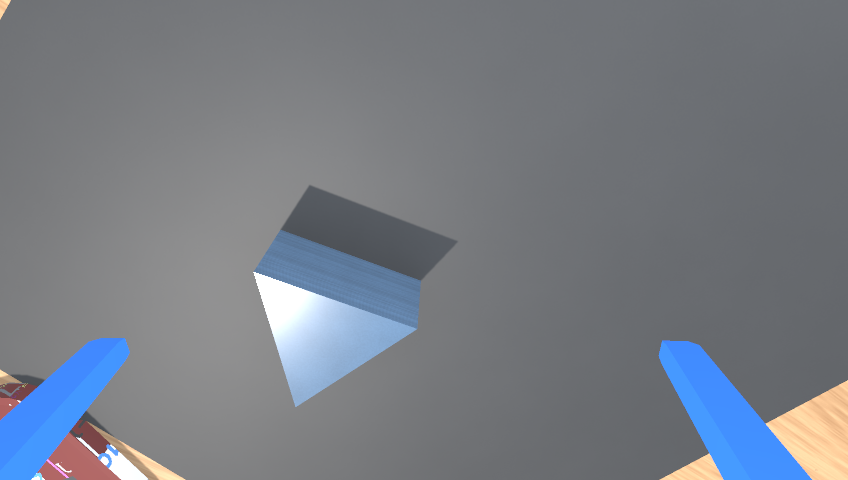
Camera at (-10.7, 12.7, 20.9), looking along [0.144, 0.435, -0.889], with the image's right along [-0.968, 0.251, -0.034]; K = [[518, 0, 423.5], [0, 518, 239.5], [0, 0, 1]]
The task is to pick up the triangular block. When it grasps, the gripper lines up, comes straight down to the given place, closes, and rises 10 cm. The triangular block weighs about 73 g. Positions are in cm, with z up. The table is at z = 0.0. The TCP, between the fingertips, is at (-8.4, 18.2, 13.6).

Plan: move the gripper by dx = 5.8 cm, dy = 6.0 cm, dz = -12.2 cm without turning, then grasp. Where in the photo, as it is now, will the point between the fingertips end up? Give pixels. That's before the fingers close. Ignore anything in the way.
(328, 300)

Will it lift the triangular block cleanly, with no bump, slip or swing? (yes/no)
yes

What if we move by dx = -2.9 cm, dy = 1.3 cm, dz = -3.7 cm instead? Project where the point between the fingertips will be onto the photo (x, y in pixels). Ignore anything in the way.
(532, 271)

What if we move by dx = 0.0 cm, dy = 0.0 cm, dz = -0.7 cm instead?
(391, 322)

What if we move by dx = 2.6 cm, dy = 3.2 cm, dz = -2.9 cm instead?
(338, 389)

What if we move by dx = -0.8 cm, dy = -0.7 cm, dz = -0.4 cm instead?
(424, 293)

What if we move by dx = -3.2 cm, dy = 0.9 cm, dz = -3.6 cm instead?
(543, 253)

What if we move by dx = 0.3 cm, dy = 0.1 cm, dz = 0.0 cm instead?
(373, 353)

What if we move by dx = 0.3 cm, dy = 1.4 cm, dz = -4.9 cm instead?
(407, 273)

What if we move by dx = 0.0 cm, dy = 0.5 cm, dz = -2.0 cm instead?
(403, 306)
